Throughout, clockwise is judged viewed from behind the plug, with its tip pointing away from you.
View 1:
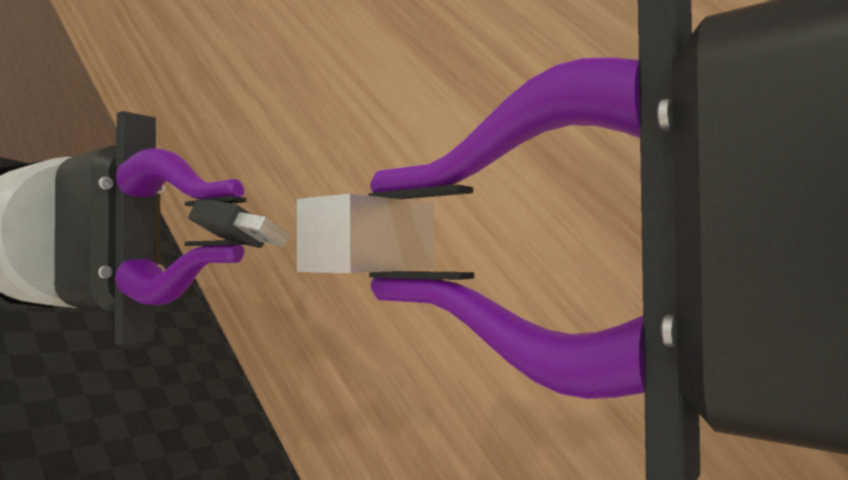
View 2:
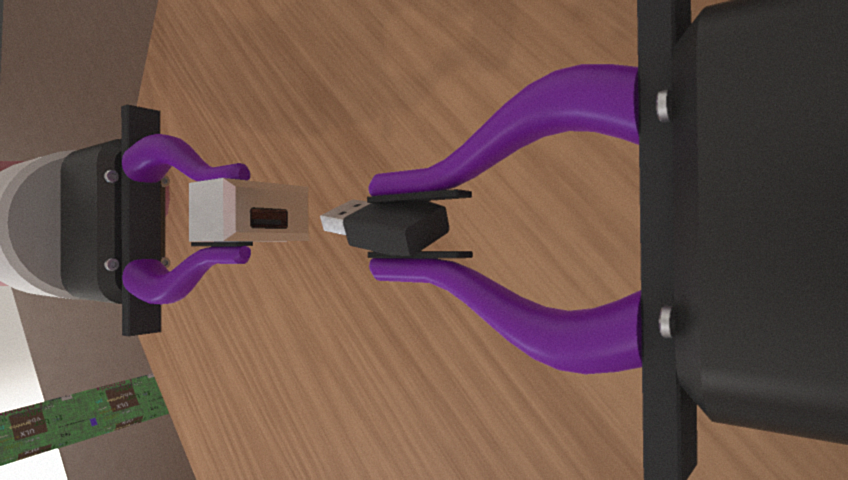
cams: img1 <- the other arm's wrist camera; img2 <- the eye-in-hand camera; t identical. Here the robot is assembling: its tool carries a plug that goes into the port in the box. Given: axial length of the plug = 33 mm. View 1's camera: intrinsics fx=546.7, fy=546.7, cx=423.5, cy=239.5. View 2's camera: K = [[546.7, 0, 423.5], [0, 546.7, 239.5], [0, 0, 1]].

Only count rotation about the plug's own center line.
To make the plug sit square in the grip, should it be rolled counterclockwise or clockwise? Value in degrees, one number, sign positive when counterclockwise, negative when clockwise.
-25
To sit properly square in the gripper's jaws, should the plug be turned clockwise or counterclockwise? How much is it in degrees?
Clockwise, 25°
